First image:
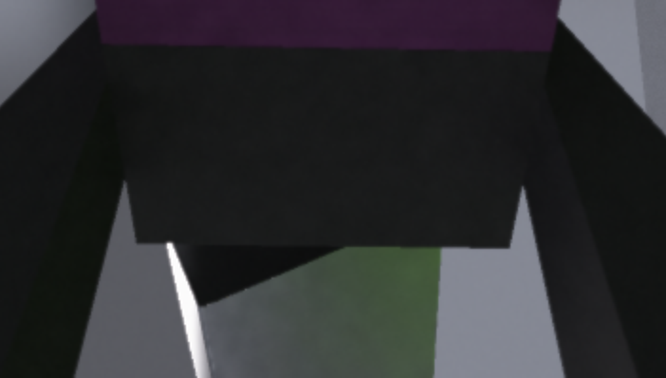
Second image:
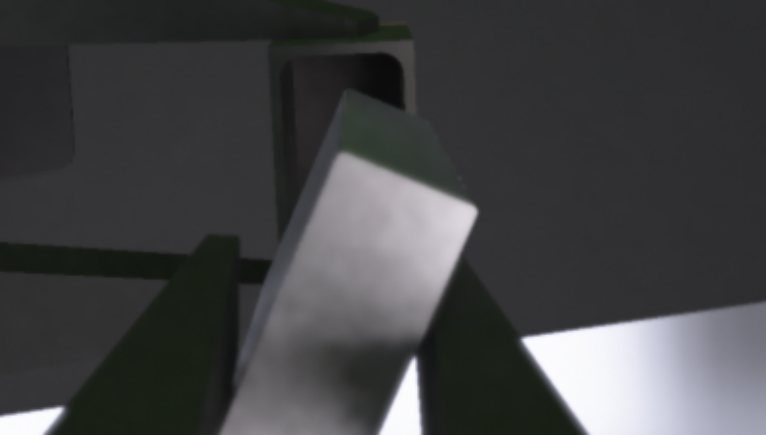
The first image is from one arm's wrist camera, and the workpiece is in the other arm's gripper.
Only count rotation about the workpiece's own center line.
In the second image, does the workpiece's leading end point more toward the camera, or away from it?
away
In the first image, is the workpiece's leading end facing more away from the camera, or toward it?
toward
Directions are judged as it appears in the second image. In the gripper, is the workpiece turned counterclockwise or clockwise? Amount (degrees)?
21° clockwise
